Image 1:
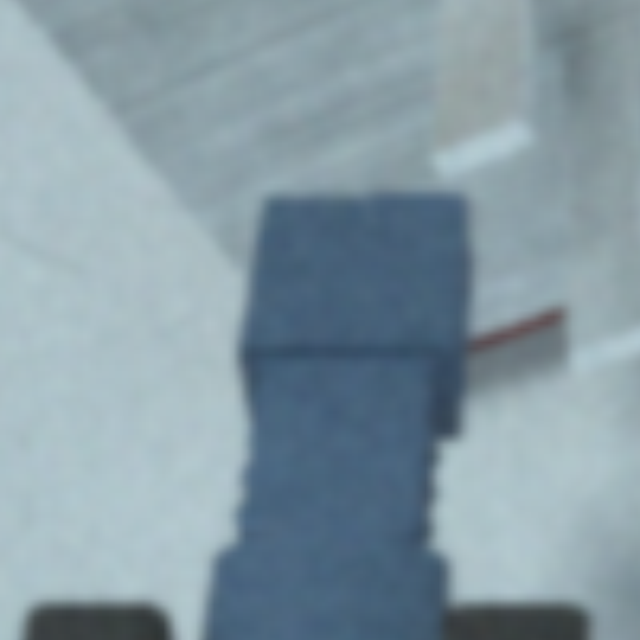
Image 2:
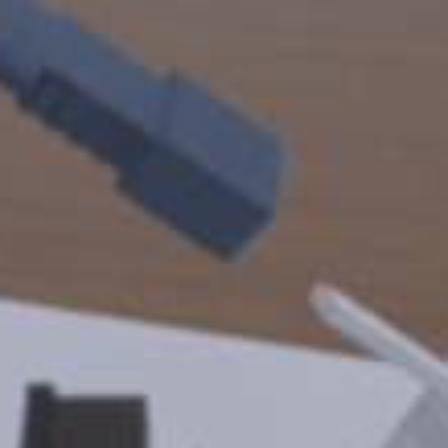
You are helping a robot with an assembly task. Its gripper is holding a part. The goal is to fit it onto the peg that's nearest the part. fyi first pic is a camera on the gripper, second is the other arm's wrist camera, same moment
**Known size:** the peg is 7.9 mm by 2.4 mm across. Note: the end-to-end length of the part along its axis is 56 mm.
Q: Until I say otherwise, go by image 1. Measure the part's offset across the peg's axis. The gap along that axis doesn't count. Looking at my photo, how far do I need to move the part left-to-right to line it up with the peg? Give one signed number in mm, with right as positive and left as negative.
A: +8 mm

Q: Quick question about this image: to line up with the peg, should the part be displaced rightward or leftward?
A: It should be displaced rightward.

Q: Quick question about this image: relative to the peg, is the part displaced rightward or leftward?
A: It's displaced leftward.

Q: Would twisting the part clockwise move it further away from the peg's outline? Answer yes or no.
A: Yes

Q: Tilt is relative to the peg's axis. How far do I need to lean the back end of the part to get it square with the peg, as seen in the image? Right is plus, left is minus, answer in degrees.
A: 2°

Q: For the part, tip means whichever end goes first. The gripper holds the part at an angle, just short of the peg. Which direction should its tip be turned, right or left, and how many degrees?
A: Left, 2 degrees

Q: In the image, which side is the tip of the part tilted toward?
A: Right
